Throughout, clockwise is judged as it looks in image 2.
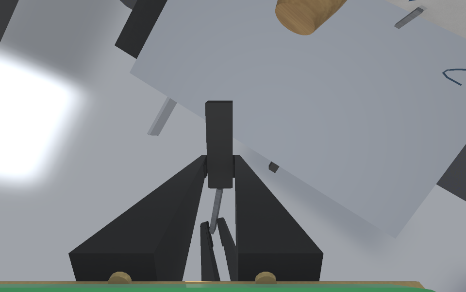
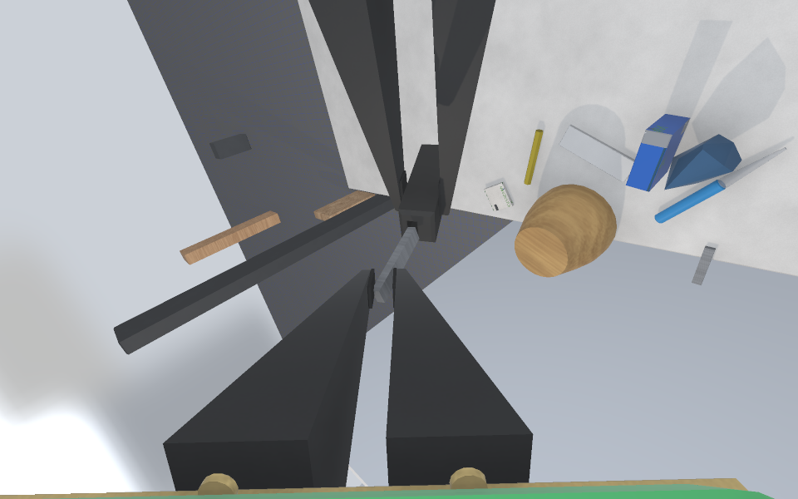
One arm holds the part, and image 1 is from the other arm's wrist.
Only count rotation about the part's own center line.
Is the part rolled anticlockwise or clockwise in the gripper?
Anticlockwise

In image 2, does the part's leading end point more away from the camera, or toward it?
Away

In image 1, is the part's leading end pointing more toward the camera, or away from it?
Toward

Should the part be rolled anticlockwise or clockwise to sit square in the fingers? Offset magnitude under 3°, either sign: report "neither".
Clockwise
